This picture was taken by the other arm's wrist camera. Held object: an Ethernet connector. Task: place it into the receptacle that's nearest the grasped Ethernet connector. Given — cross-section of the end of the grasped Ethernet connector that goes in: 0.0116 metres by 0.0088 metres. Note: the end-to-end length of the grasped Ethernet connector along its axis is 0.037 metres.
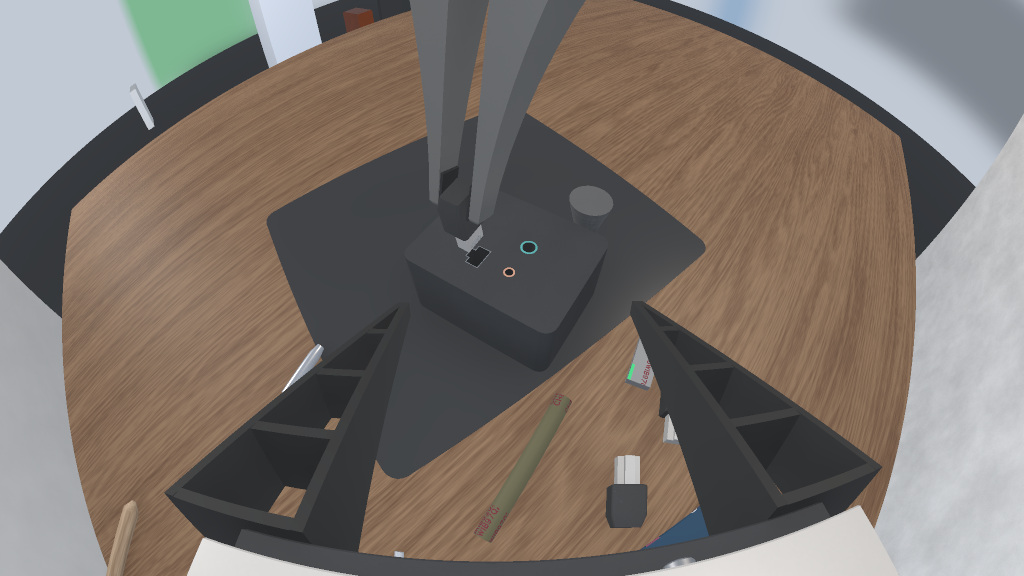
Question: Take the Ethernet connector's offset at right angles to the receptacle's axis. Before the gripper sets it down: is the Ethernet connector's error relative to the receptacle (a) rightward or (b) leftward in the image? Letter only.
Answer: b
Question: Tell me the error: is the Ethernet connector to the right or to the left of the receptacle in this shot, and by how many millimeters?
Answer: To the left, 2.9 millimeters
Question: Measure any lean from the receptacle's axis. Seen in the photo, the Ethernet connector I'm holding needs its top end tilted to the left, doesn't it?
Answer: No
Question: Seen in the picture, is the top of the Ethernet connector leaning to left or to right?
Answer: left
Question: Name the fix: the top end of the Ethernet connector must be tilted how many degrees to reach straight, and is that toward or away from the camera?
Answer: 6 degrees away from the camera
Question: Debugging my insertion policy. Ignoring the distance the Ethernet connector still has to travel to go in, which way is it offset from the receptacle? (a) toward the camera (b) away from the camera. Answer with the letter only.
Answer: a
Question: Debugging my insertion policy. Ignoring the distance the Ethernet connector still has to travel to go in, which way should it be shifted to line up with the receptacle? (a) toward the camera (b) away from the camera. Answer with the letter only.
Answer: b
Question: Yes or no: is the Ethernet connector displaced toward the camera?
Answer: Yes
